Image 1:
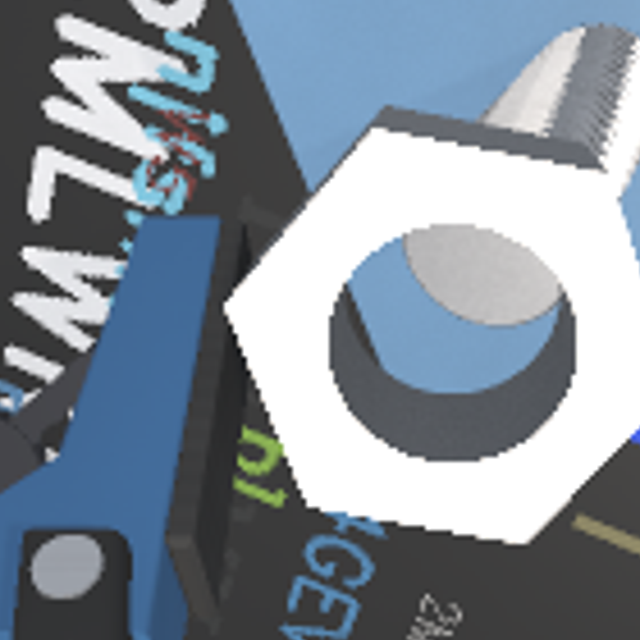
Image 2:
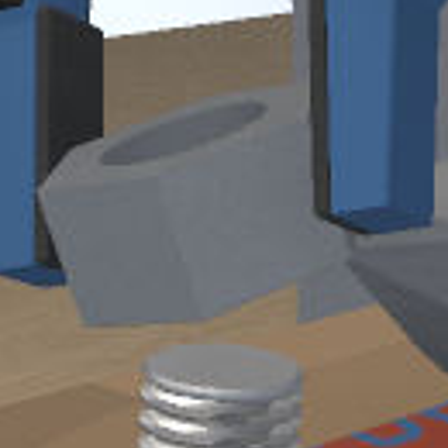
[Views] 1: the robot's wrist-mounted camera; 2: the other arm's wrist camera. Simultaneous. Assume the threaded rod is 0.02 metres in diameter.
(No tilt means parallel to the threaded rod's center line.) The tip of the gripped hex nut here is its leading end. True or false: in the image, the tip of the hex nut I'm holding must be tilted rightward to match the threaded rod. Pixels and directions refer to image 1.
True
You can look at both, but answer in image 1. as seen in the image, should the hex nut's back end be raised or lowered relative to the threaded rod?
it should be lowered.
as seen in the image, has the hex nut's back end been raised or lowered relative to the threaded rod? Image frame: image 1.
it's been raised.
